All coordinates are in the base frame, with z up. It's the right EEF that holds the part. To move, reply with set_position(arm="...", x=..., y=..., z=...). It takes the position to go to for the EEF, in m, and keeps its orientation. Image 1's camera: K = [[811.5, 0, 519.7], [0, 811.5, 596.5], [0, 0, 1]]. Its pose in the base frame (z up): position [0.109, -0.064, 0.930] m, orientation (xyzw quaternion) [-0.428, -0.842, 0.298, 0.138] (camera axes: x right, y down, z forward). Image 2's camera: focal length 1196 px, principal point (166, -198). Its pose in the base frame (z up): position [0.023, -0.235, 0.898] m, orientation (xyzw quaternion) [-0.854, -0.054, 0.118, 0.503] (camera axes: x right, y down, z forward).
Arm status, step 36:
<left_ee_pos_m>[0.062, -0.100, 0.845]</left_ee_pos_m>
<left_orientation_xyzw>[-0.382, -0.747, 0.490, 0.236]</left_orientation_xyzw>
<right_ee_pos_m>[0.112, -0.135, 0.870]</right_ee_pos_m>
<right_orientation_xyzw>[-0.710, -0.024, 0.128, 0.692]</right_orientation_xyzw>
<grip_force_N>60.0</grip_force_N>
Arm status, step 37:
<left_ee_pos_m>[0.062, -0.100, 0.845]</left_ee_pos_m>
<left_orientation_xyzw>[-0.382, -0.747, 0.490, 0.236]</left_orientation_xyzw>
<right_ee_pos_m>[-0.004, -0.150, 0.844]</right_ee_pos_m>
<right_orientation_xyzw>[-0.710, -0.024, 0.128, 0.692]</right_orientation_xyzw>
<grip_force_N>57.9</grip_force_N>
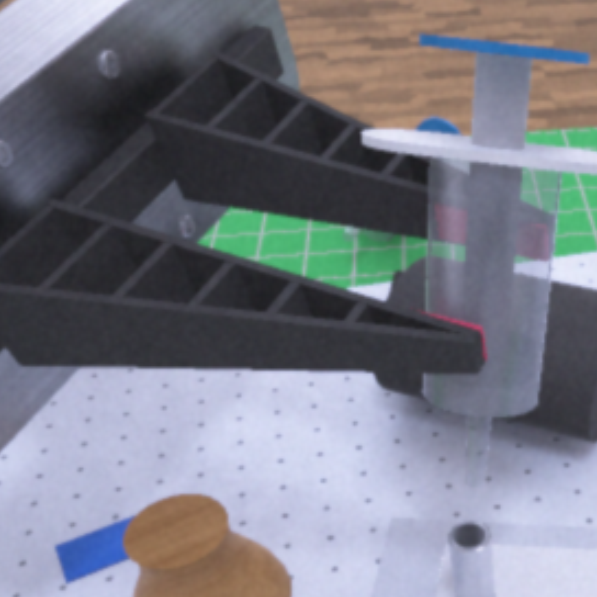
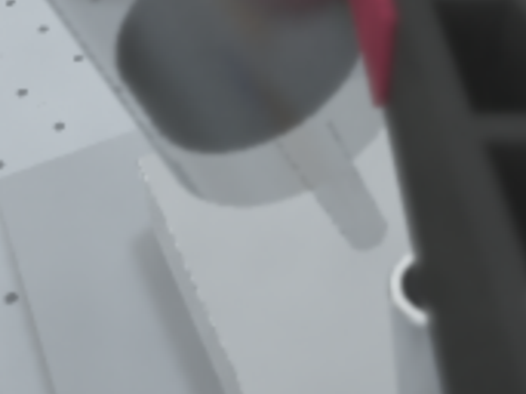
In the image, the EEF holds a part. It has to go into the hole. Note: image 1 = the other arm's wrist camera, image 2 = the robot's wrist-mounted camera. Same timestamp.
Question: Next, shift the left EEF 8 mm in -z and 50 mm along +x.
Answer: set_position(arm="left", x=0.112, y=-0.100, z=0.837)
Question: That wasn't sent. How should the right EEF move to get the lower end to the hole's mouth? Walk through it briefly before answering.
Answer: Now at [-0.004, -0.150, 0.844]
Move by [0.006, 0.003, -0.010]
x: -0.004 + 0.006 = 0.002
y: -0.150 + 0.003 = -0.147
z: 0.844 - 0.010 = 0.834
Answer: set_position(arm="right", x=0.002, y=-0.147, z=0.834)
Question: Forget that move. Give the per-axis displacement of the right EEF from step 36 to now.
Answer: [-0.116, -0.015, -0.026]
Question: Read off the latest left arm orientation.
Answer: [-0.382, -0.747, 0.490, 0.236]
